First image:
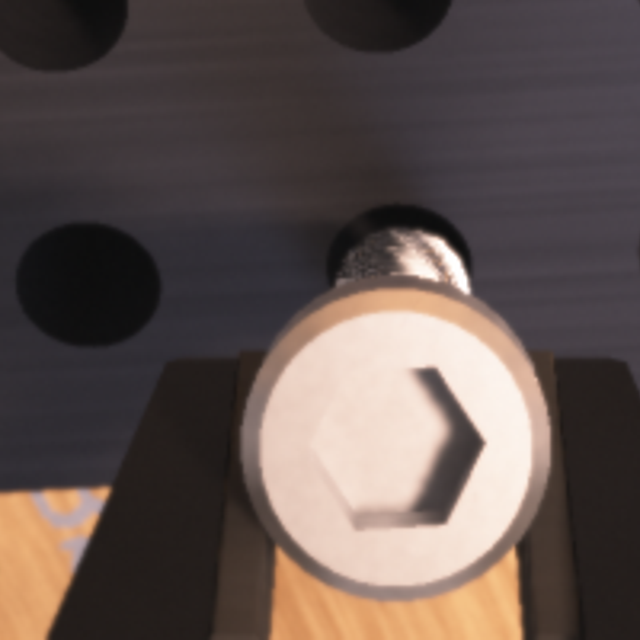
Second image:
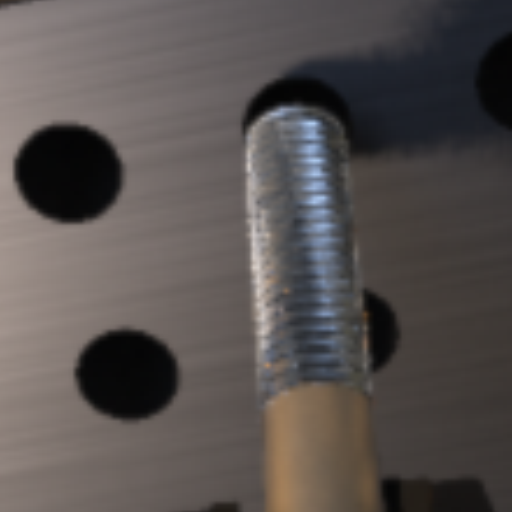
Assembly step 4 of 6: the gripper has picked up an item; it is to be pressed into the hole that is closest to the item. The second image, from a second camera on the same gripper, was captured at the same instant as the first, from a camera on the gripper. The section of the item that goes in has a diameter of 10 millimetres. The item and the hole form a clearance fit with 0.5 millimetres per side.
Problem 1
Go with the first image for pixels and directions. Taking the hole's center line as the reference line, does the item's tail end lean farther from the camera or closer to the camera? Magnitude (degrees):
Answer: 25° closer

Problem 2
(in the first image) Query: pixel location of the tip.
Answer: (400, 293)

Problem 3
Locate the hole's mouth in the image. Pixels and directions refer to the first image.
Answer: (399, 267)

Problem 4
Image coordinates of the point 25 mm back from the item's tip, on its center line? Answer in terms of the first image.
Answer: (399, 341)

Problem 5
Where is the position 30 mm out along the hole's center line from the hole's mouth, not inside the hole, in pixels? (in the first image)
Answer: (399, 512)

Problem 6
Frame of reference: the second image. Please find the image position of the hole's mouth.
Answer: (297, 127)

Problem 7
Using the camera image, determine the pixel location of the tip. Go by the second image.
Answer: (295, 138)

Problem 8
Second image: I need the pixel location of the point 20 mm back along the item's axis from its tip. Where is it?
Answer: (308, 298)

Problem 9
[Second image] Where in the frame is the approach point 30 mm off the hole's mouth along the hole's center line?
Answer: (292, 259)

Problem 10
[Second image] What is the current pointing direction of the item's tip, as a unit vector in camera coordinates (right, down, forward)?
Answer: [-0.07, -0.72, 0.69]

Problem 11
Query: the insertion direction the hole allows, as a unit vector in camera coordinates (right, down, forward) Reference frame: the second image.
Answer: [0.00, -0.37, 0.93]

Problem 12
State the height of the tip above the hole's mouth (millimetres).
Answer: 3.3

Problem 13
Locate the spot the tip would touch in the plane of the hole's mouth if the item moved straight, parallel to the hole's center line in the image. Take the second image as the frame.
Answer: (296, 126)

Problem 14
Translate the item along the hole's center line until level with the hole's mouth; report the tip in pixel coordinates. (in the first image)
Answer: (400, 270)

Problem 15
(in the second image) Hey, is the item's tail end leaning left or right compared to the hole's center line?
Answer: right
